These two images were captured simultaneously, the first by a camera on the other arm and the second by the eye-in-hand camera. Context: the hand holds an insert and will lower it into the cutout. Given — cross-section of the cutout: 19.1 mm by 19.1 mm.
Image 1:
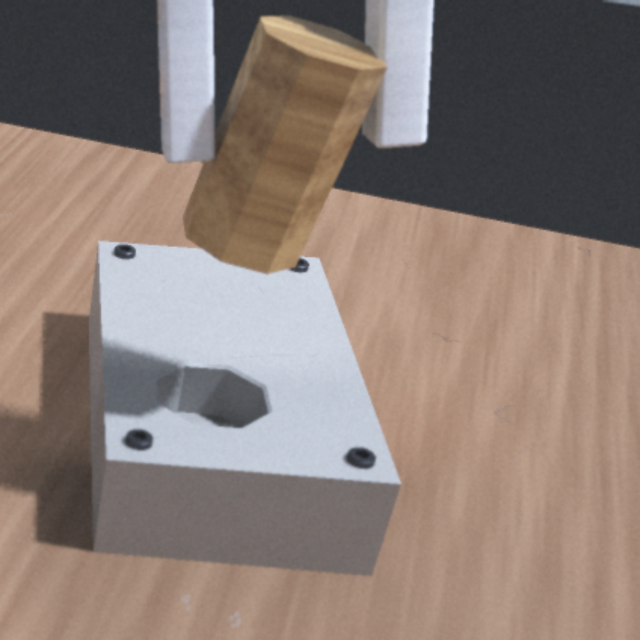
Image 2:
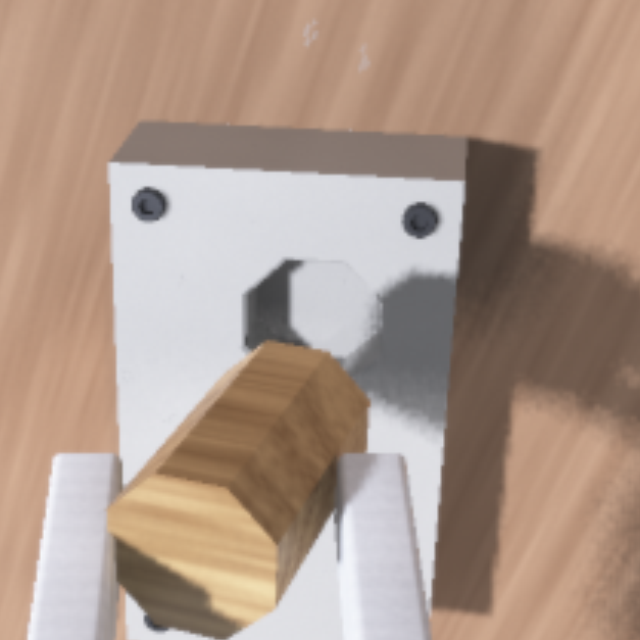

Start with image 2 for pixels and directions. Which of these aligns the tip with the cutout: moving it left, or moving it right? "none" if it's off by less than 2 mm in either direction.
none

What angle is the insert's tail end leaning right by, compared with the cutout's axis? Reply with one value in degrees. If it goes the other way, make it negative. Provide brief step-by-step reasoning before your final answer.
Tip at [294, 415]
30 mm back along its center line: [203, 540]
If it were straight, that would be at [259, 550]
The difference has a component of 56.7 px left
At about 9.74 px/mm, that's 56.7 / 9.74 = 5.8 mm
Its tail end leans asin(5.8 / 30) = 11° that way, so its tip points right
=> -11

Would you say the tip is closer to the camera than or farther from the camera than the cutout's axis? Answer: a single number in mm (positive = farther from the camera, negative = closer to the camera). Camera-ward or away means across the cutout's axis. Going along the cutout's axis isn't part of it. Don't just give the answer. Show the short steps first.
Image 2: tip at [294, 415], cutout at [312, 326]
Image 1: tip at [238, 241], cutout at [212, 393]
Let g be the gap along the axis, d the offset away from image 2's camera, and s the offset to the right in image 2
s ≈ 0.6 mm
In image 2 it looks 10.8 mm out along the axis: 0.42 g + 0.91 d = 10.8
In image 1 it looks 24.9 mm out along the axis: 0.85 g + 0.53 d = 24.9
Solving: g = 30.7 mm, d = -2.3 mm
=> -2.3
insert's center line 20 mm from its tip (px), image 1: [286, 127]
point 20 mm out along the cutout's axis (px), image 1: [231, 295]
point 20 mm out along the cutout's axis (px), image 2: [295, 391]
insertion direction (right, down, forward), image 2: [0.16, -0.46, 0.87]
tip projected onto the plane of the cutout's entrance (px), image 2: [321, 311]
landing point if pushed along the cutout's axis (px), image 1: [207, 401]
